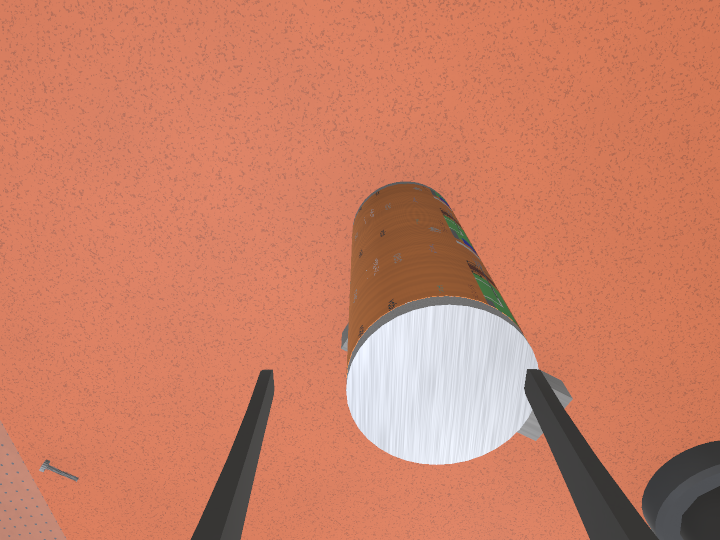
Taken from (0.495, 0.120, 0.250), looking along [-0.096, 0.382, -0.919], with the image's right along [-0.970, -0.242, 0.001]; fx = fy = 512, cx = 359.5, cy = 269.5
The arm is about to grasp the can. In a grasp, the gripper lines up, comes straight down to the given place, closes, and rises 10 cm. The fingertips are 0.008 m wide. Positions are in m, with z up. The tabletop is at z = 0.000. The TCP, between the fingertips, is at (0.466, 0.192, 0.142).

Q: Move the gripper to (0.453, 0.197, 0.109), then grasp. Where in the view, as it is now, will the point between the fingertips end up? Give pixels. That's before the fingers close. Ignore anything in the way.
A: (427, 341)

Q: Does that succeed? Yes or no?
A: Yes

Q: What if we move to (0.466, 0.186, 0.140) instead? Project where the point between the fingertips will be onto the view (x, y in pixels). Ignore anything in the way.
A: (404, 357)

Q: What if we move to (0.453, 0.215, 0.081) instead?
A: (406, 342)

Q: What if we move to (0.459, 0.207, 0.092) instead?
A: (398, 336)

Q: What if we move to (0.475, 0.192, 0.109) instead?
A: (366, 312)

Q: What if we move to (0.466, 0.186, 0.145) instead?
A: (407, 367)

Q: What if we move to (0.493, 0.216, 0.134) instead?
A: (283, 413)
